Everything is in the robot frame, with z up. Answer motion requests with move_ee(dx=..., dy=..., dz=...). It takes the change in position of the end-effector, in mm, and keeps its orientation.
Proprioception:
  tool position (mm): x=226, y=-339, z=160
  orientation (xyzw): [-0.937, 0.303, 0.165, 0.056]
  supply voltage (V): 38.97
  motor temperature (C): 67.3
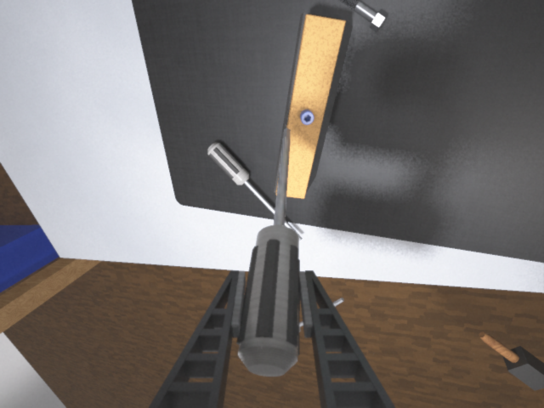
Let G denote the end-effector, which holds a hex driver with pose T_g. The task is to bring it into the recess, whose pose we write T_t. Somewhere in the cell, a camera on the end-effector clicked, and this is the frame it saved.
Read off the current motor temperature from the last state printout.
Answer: 67.3 C
